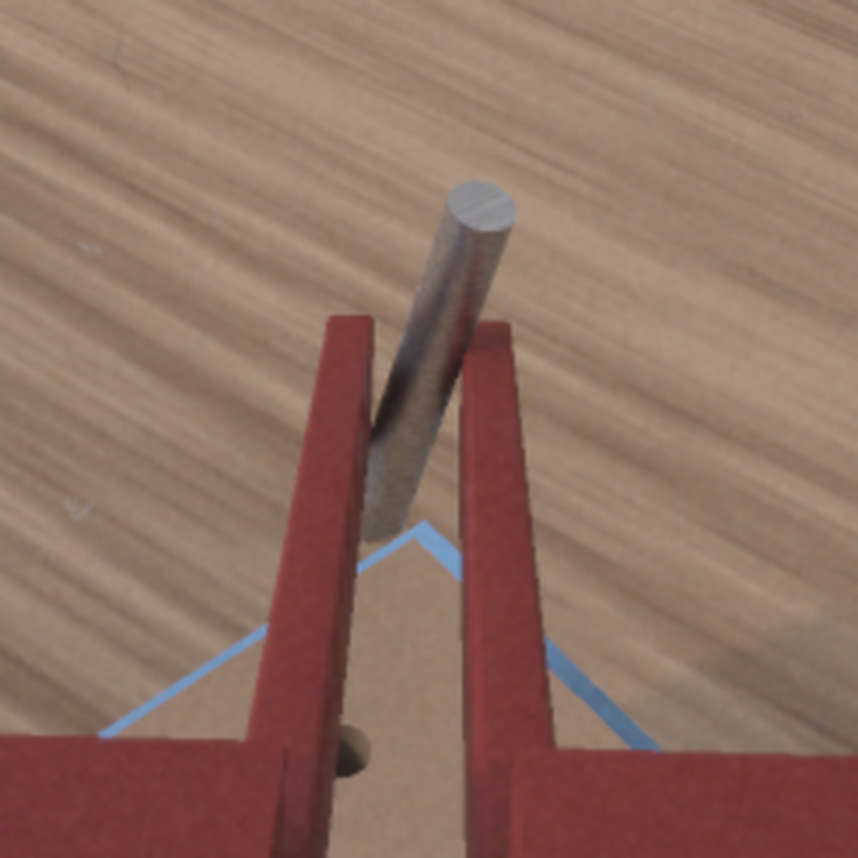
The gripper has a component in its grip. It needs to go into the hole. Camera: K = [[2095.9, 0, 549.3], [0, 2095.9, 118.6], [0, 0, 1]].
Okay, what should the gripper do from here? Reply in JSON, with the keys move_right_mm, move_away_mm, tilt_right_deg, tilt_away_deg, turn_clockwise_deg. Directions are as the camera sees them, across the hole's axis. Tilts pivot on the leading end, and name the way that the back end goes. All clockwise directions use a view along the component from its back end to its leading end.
{"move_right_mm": -1.8, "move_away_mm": -3.6, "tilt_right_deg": -11, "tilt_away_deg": 1, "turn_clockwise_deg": 0}
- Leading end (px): (367, 536)
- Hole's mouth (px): (341, 751)
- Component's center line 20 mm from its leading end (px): (427, 363)
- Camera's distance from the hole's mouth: 17.9 cm
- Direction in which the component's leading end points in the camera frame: [-0.26, 0.73, 0.63]
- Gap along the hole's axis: 23.2 mm
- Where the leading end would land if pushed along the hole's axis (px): (363, 712)
